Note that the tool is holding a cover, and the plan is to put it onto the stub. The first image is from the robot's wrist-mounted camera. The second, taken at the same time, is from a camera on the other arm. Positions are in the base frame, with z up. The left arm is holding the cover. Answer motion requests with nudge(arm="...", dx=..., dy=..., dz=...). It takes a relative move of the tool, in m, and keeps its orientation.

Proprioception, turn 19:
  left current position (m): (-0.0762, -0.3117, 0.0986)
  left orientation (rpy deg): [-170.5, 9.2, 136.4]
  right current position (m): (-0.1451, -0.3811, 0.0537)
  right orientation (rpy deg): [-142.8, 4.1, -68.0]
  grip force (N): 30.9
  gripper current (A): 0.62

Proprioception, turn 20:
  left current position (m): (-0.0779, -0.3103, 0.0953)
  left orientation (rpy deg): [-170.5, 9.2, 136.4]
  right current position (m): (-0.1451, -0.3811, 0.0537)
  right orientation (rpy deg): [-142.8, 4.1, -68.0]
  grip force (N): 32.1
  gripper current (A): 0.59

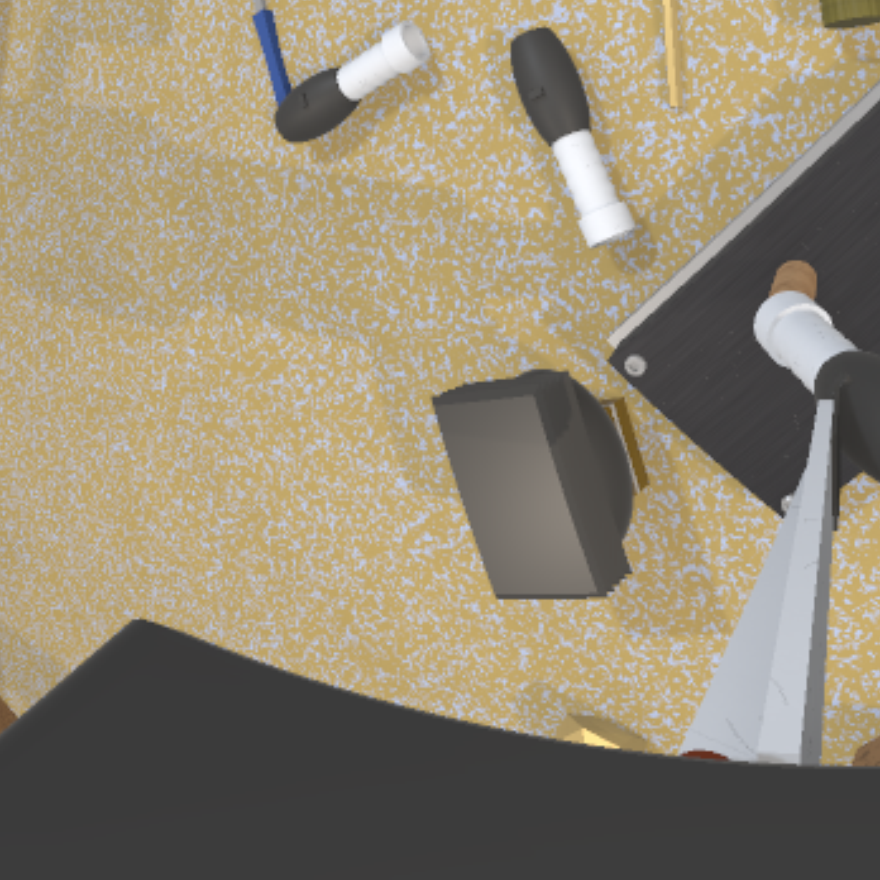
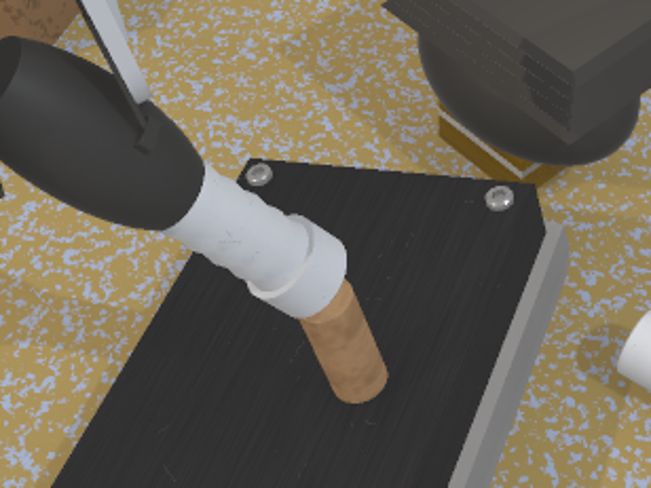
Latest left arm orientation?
[-170.5, 9.2, 136.4]
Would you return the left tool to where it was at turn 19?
nudge(arm="left", dx=0.0017, dy=-0.0014, dz=0.0033)
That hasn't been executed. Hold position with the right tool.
nudge(arm="right", dx=0.0000, dy=0.0000, dz=0.0000)
